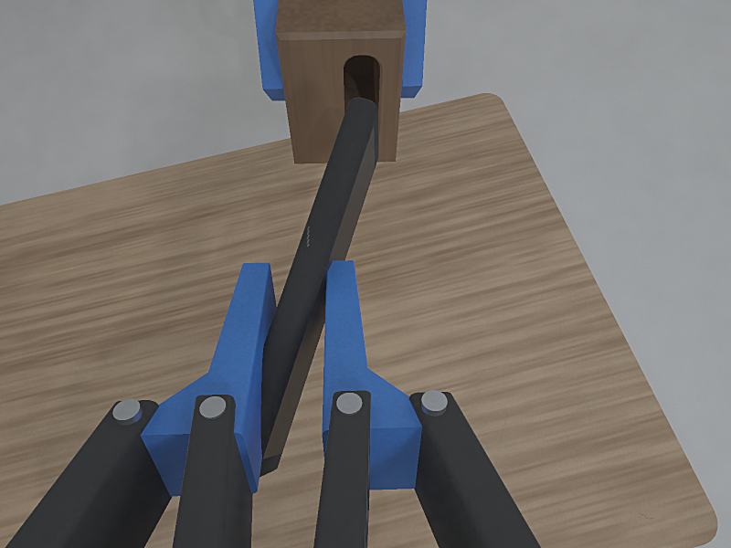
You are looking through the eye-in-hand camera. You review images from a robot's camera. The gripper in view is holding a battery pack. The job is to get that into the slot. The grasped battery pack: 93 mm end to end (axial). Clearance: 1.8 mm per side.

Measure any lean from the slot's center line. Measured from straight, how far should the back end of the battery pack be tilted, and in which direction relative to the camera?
16.8°, toward the camera
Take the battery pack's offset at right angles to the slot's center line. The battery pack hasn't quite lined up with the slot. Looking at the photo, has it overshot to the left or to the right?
It has overshot to the right.
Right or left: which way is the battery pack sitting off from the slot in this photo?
right
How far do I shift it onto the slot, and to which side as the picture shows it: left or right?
0.9 mm to the left
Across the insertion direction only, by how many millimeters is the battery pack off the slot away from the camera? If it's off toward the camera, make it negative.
-14.2 mm
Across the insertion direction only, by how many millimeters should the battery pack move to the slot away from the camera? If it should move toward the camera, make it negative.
+14.2 mm
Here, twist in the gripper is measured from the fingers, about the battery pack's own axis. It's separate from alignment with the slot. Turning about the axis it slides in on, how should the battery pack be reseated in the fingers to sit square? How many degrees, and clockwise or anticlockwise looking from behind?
2.9 degrees clockwise
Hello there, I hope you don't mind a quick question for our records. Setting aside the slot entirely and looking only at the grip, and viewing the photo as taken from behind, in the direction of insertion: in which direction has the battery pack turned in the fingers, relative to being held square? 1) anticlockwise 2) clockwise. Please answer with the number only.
1
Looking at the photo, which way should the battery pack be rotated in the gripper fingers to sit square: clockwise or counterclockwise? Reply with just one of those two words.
clockwise
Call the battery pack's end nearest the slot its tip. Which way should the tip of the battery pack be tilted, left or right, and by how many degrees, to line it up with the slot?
Left, 19.4 degrees
